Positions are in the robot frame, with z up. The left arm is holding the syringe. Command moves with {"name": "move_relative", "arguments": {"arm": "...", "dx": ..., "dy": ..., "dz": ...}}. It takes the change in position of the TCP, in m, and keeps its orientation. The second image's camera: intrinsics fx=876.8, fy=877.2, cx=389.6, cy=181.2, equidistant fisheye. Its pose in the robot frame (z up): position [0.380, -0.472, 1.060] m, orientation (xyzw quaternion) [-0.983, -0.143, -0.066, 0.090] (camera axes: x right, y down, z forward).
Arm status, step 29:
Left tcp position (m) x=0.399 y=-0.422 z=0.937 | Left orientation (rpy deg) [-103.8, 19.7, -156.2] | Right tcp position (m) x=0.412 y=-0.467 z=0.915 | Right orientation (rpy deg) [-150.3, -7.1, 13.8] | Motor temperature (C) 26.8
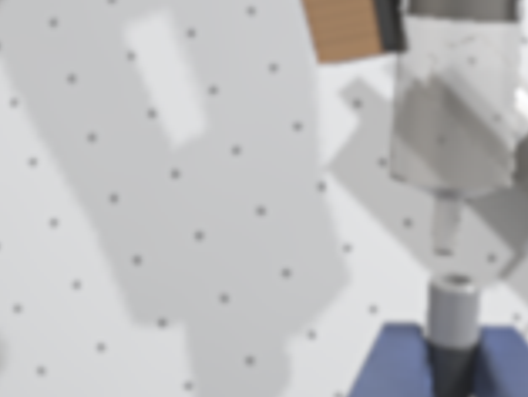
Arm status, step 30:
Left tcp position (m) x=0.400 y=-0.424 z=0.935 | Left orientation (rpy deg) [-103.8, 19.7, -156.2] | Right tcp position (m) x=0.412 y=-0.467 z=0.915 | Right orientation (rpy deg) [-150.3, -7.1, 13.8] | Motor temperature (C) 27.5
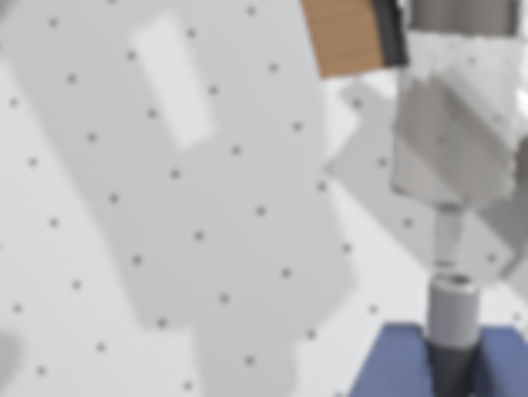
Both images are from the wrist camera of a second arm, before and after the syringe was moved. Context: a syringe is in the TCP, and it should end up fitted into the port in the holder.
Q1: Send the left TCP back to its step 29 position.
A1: {"name": "move_relative", "arguments": {"arm": "left", "dx": -0.001, "dy": 0.002, "dz": 0.002}}
